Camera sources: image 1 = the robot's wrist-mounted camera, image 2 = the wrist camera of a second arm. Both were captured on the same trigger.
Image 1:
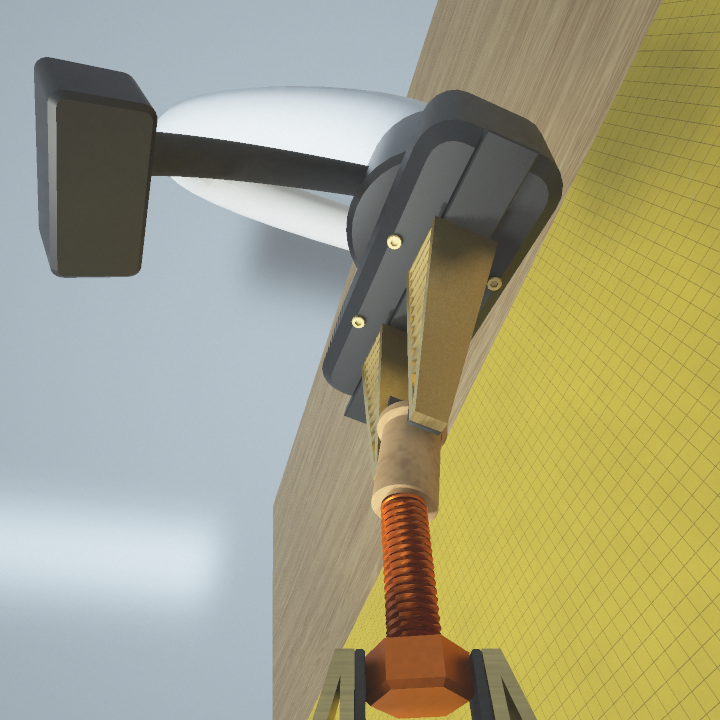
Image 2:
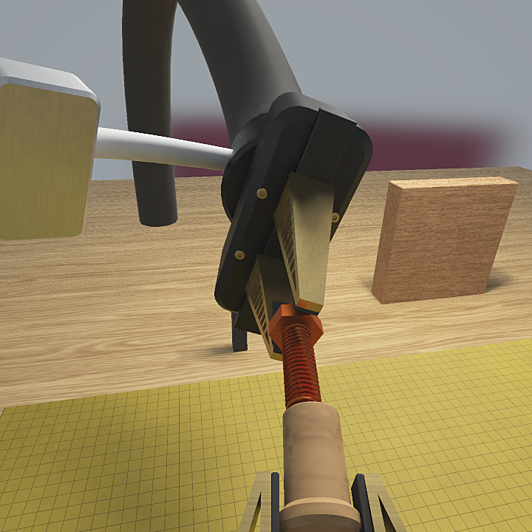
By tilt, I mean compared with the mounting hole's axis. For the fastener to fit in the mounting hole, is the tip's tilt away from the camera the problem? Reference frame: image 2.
No
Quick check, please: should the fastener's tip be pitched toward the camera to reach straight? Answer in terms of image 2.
No
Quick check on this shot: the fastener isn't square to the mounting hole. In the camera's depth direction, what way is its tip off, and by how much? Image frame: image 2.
Toward the camera, 9°
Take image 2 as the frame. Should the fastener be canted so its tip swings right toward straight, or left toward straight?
Left
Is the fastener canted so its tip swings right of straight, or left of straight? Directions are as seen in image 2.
Right
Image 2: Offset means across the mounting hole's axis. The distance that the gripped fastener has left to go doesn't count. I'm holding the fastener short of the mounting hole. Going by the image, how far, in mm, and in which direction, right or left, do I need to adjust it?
1.6 mm, right
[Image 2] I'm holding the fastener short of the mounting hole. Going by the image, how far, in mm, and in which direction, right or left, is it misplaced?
1.6 mm, left
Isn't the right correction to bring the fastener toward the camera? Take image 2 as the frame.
No
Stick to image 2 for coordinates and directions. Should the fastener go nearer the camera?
No
